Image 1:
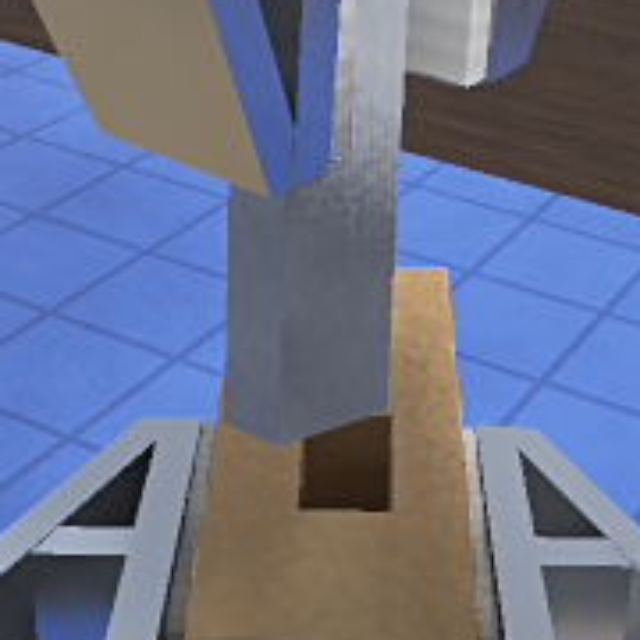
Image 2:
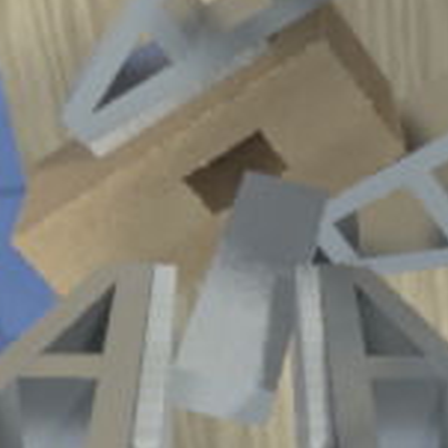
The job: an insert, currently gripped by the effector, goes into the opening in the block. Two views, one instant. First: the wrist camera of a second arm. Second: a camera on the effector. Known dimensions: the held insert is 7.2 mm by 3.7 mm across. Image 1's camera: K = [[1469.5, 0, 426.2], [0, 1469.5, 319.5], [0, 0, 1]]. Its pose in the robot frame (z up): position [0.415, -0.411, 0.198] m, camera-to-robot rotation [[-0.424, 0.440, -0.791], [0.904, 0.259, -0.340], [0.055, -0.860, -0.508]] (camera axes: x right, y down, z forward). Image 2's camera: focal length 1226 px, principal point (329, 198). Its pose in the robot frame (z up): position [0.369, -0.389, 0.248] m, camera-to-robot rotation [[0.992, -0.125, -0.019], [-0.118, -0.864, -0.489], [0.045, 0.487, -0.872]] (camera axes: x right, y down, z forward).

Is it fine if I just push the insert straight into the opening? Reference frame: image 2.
Not yet. Tilt the insert's rear end 12° right and 8° toward the camera, pivoting on its tip. Turn it 45° counterclockwise, as seen from its rear end. Shift the insert 0.4 cm left. Then guide it straight in.

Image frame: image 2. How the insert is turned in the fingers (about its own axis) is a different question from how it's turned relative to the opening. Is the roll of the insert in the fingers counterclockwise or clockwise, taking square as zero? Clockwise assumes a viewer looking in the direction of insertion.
Clockwise

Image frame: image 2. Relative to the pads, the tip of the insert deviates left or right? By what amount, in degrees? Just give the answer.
Right, 12°

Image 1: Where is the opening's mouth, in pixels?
(347, 458)

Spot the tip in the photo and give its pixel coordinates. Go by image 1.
(307, 416)

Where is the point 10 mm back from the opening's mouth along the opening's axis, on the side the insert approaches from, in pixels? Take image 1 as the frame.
(352, 292)

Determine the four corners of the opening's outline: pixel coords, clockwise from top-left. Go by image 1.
(304, 411), (391, 414), (393, 510), (298, 507)

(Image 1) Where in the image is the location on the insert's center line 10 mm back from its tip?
(314, 212)

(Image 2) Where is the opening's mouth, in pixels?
(236, 174)

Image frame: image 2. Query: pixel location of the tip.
(284, 197)

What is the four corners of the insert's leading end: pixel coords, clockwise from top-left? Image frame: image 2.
(245, 170), (329, 190), (321, 224), (239, 204)

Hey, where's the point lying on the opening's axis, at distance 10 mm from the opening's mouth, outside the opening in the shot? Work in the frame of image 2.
(236, 231)

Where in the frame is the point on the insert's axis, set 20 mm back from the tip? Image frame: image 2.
(232, 361)

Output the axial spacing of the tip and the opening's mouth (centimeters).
0.5 cm

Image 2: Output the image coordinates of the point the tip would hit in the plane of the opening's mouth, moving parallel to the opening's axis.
(282, 170)

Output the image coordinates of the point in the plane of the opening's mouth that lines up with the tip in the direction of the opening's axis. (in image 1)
(305, 500)
